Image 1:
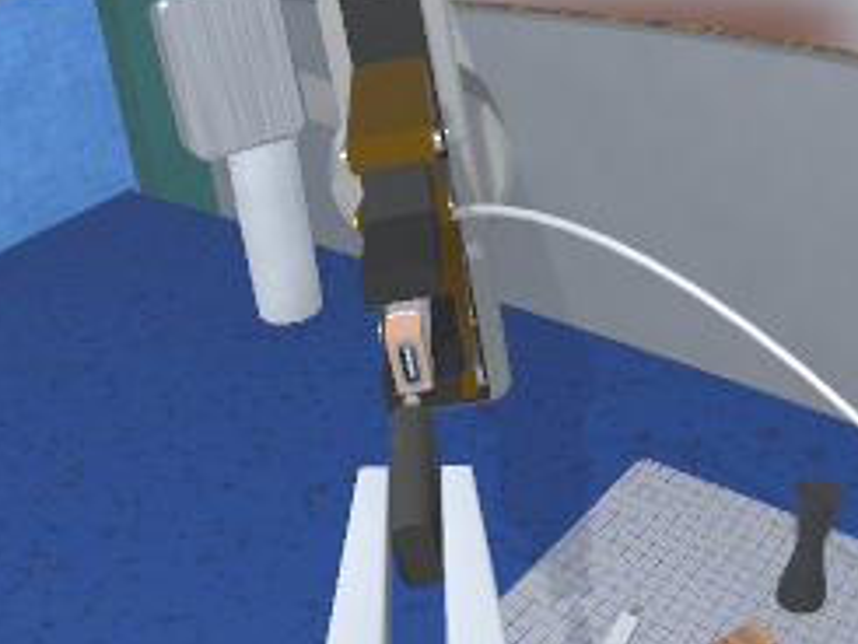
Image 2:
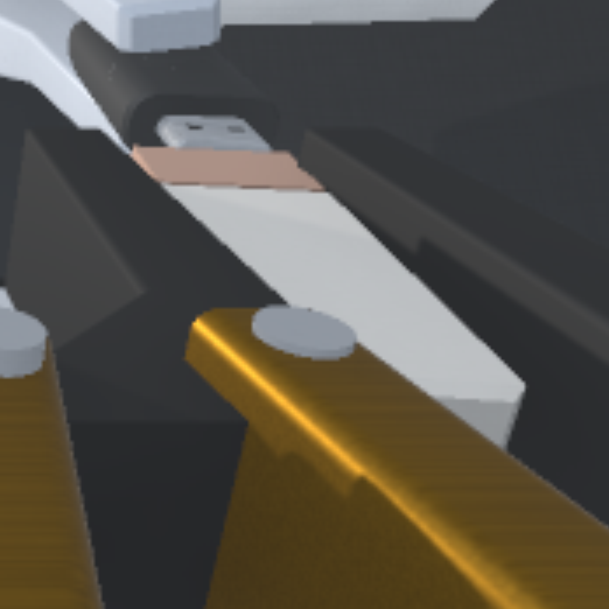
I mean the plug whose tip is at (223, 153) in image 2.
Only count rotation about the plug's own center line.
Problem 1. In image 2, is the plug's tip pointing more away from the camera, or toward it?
Toward
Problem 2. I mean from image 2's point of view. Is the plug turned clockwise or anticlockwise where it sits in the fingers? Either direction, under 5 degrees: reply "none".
Clockwise
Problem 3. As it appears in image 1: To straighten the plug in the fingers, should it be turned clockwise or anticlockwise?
Clockwise
